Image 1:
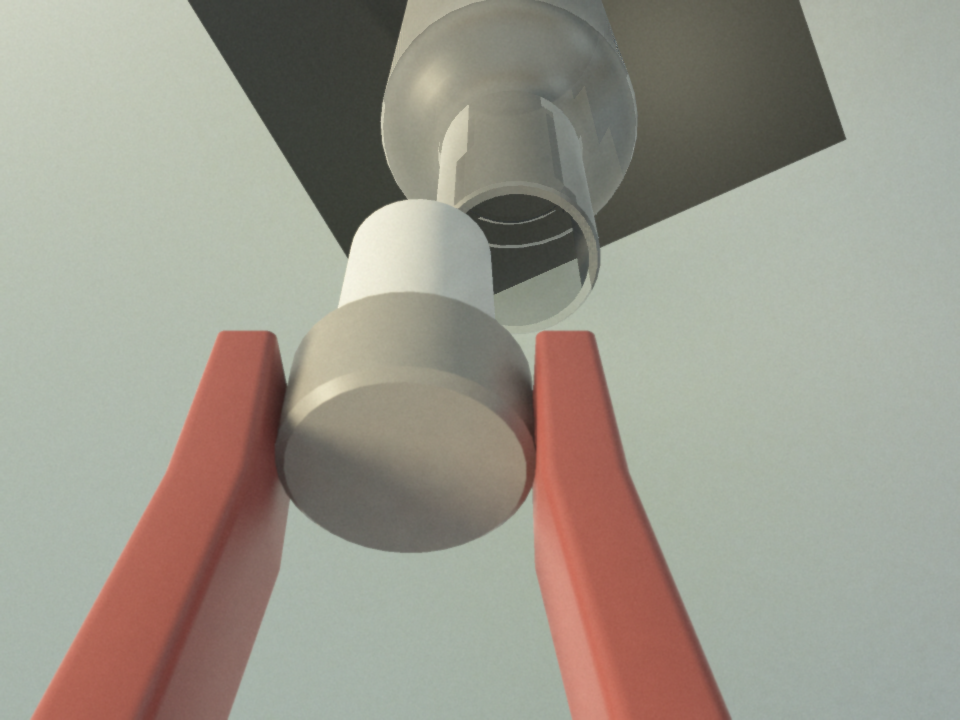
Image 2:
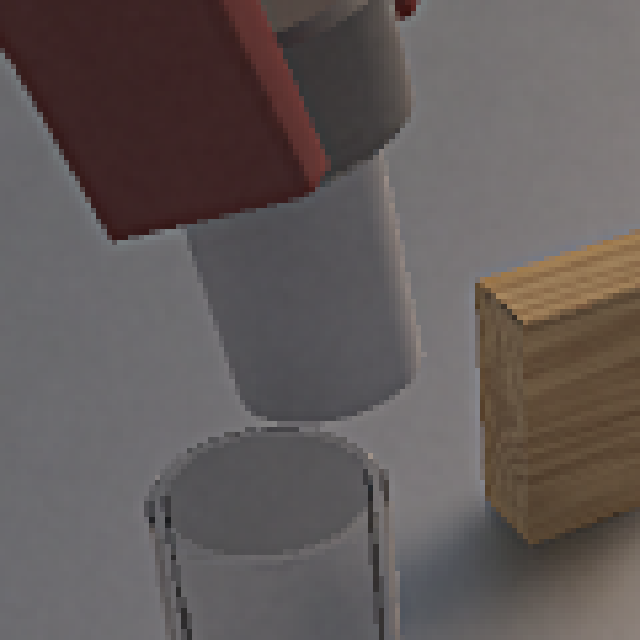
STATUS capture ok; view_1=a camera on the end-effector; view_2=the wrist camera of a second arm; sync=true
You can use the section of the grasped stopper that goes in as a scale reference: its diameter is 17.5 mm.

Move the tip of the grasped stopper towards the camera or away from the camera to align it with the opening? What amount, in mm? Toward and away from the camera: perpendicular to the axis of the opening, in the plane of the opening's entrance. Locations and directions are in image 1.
2.5 mm away
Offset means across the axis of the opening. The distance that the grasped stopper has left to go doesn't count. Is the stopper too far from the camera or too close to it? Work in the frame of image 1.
Too close to the camera, by 2.5 mm.
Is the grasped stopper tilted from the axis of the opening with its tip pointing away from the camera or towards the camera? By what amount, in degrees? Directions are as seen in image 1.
9° towards
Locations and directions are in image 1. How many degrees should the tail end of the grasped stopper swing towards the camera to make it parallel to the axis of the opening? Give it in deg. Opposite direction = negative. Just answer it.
9
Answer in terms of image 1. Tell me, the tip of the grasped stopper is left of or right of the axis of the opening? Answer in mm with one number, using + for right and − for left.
-11.4
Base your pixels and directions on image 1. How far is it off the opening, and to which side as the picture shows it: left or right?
11.4 mm to the left
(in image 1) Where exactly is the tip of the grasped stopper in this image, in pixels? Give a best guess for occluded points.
(420, 259)
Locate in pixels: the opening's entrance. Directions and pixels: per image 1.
(516, 262)
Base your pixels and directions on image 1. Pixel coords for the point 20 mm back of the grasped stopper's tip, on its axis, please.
(413, 369)
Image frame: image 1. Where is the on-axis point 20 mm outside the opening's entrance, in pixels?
(520, 344)
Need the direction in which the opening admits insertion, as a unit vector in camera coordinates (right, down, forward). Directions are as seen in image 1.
[0.00, -0.52, 0.85]
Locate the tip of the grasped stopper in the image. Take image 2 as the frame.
(330, 371)
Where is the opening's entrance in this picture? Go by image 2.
(267, 492)
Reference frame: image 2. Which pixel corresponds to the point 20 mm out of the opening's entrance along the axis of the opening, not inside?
(243, 288)
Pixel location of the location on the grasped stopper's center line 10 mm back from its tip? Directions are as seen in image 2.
(303, 270)
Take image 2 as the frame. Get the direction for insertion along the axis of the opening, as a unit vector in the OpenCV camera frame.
[0.05, 0.74, 0.67]
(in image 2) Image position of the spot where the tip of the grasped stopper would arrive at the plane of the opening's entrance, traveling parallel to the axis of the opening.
(335, 422)
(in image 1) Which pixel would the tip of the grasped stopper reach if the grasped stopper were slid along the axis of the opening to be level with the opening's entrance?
(423, 240)
